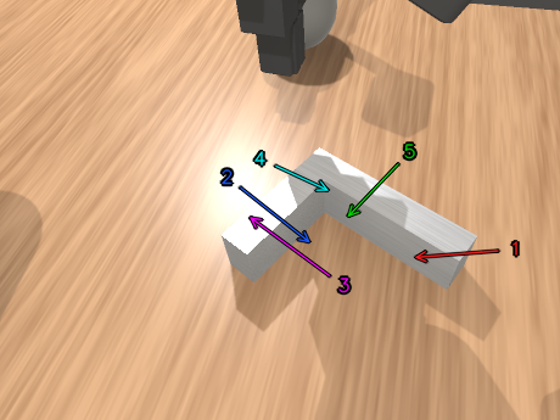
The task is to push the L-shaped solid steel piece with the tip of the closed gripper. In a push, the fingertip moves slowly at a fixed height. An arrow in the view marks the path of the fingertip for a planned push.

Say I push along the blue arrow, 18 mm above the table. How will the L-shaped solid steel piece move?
It slides, and turns counterclockwise by about 30° (seen from above).
